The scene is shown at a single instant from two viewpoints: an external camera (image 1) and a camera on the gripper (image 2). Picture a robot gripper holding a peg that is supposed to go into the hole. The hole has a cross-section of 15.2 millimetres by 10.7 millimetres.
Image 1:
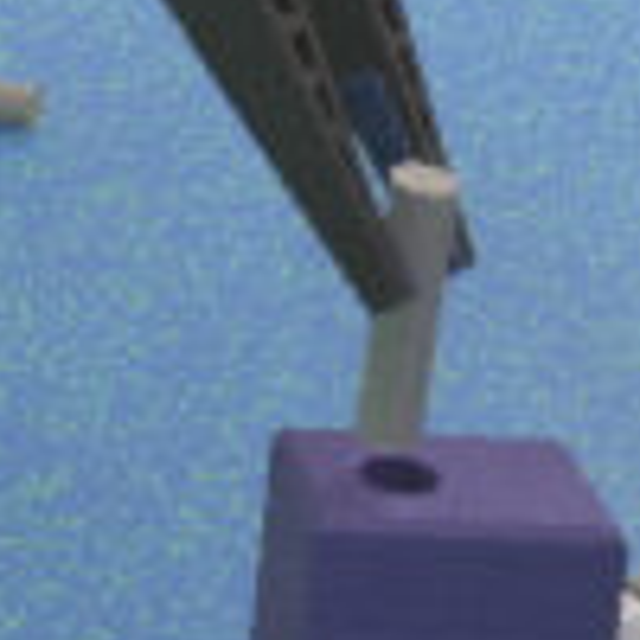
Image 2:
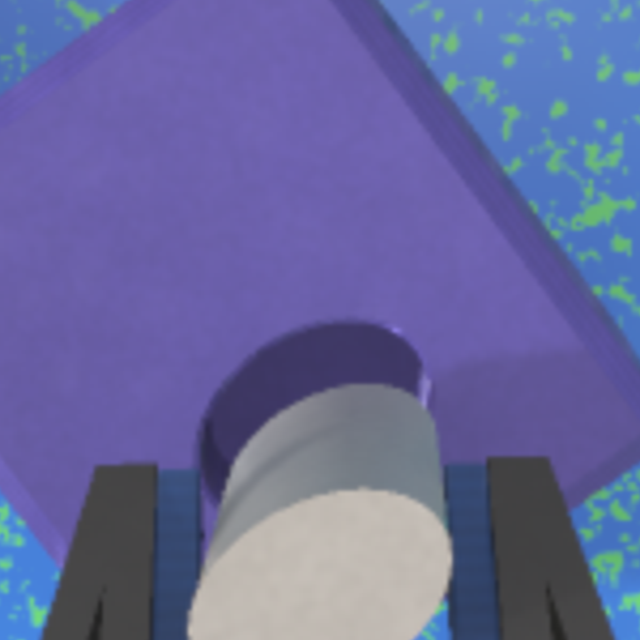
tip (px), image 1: (387, 434)
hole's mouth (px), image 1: (398, 474)
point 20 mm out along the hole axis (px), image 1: (414, 329)
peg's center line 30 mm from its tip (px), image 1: (419, 217)
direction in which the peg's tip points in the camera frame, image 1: [-0.10, 0.95, 0.28]
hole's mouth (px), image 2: (313, 424)
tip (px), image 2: (331, 468)
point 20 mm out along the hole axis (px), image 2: (310, 493)
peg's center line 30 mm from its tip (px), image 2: (321, 572)
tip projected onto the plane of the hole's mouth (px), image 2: (331, 451)
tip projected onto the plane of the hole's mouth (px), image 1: (383, 473)
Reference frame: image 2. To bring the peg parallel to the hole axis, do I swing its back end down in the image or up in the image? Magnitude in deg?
down, 2°
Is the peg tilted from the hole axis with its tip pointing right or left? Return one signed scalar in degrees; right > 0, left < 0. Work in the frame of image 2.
+1
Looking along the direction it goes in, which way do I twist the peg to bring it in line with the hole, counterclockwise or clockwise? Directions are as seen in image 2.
Twist it 7° counterclockwise.
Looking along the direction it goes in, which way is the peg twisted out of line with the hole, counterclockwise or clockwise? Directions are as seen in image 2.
It's twisted 7° clockwise out of line.
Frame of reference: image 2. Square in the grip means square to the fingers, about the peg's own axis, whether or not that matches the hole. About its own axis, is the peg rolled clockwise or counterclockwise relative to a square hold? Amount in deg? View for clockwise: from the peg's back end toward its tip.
counterclockwise, 28°
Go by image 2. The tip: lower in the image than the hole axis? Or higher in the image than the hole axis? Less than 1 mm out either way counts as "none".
lower
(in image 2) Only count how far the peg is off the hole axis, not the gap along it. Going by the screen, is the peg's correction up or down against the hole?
The correction is up on the screen.
